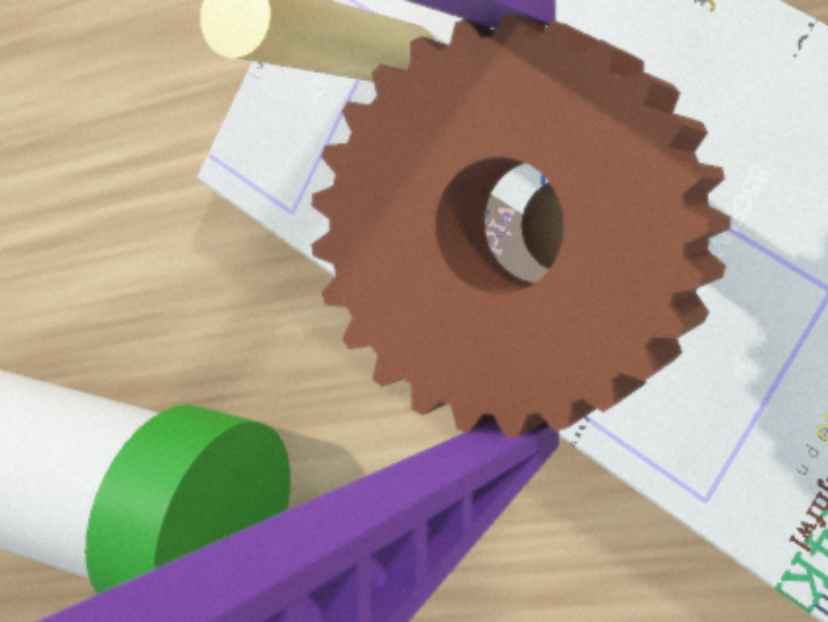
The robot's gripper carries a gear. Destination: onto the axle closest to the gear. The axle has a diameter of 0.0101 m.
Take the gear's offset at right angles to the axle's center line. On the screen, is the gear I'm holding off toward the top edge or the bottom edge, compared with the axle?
top

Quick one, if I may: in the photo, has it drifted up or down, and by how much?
Up, 0.6 mm

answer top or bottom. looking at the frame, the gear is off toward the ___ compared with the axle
top

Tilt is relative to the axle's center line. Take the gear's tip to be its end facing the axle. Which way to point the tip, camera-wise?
Toward the camera.

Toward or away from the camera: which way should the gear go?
Toward the camera

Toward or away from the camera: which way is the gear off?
Away from the camera
